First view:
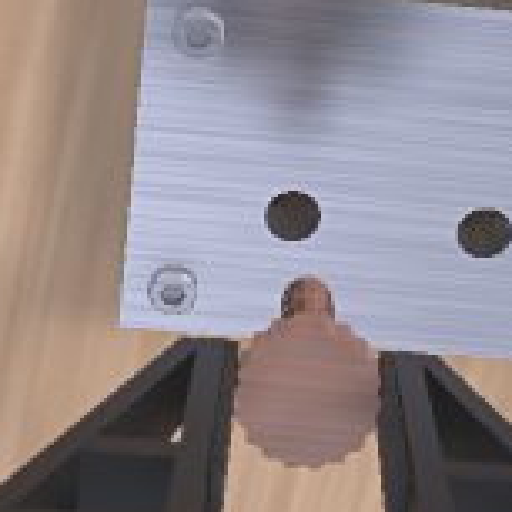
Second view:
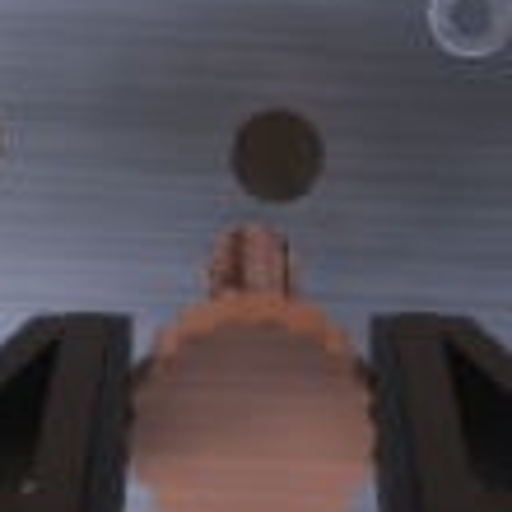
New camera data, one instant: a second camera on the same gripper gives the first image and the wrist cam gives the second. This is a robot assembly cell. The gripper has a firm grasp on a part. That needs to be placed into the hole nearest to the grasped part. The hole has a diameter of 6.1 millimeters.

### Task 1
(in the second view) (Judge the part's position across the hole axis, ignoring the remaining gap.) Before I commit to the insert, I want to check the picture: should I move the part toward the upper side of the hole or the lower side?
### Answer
Move it toward the upper side in the picture.
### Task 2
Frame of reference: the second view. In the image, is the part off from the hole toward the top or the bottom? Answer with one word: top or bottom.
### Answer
bottom
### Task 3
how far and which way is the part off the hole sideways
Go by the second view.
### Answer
1 mm left
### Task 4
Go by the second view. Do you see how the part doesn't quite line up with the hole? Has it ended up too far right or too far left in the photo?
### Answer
It's ended up too far left.
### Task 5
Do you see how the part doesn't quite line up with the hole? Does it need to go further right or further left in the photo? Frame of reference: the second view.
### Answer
It needs to go further right.
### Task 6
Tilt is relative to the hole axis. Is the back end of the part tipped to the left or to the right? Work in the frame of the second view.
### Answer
right
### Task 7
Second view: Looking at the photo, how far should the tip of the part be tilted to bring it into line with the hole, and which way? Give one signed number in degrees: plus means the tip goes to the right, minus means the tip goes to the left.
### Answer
2°
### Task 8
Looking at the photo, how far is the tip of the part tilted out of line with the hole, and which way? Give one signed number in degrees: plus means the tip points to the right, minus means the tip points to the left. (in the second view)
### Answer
-2°
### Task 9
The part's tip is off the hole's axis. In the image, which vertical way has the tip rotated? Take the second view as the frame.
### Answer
Up
